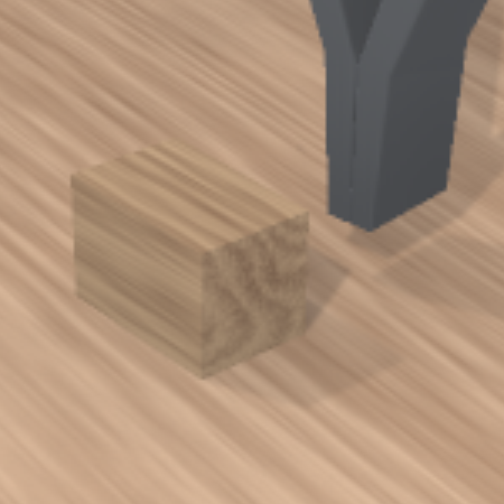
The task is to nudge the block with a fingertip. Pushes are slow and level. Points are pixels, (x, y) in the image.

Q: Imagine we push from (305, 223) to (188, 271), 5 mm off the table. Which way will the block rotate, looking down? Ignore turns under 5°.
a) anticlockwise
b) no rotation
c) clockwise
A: a
